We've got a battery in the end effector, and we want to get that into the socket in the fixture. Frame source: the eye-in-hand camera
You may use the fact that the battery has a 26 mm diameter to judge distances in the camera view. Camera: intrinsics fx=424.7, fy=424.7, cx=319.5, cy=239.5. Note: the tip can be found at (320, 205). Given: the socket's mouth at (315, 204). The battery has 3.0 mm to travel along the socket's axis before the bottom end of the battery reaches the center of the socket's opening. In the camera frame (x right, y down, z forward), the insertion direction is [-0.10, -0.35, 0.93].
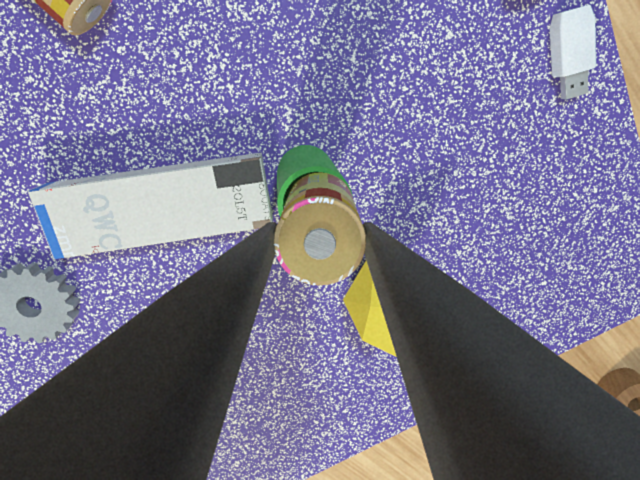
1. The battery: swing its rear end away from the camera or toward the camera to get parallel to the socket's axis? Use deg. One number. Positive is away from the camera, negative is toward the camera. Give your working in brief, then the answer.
Tip at (320, 205)
50 mm back along its center line: (319, 243)
If it were straight, that would be at (337, 252)
The difference has a component of 14.6 px toward the camera
At about 3.27 px/mm, that's 14.6 / 3.27 = 4.5 mm
Its rear end leans asin(4.5 / 50) = 5° that way, so its tip points away from the camera
Final answer: 5
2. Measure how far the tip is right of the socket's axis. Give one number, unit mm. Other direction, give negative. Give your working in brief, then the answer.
Tip at (320, 205), socket at (315, 204)
Gap along the axis ≈ 3.0 mm
Pushed straight in, it lands at (319, 203)
Its miss has a component of 4.1 px right
Scale that way ≈ 2.5 px/mm
Offset = 4.1 / 2.5 = 1.6 mm
Final answer: 1.6
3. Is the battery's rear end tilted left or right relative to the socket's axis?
left
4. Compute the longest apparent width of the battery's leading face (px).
66 px
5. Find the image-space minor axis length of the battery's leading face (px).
64 px
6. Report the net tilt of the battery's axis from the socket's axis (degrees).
7°
